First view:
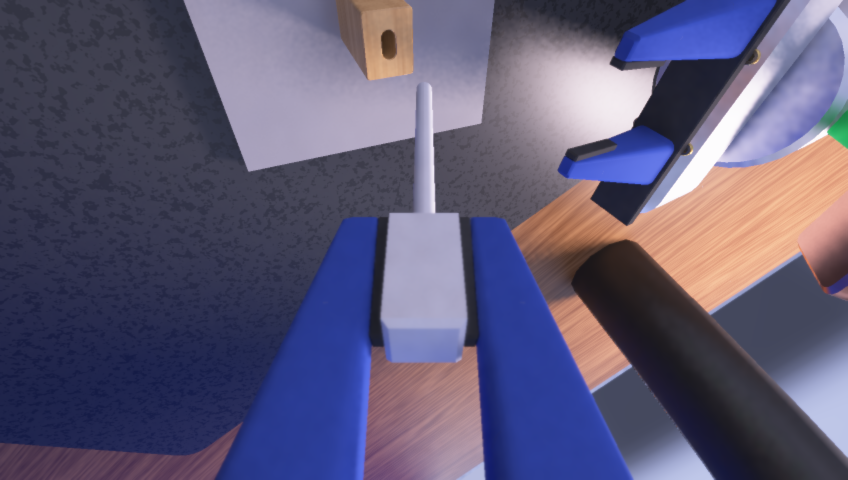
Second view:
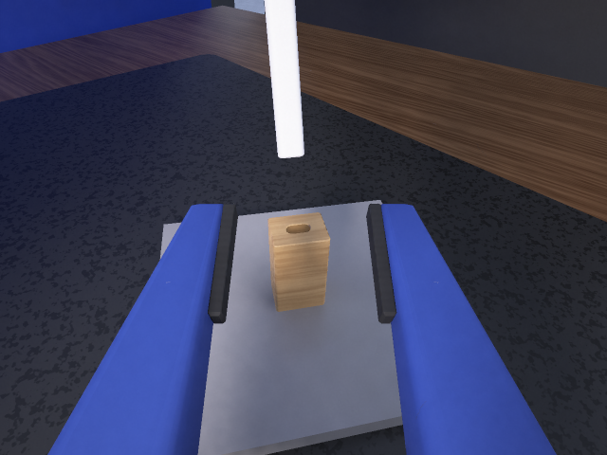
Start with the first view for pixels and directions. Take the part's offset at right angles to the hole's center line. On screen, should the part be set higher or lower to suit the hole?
higher
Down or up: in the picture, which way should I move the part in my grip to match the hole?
up
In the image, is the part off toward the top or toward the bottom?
Bottom
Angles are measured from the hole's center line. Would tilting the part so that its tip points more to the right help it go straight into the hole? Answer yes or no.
no
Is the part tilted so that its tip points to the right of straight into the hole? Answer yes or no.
yes
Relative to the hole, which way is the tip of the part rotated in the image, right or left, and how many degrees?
Right, 21 degrees
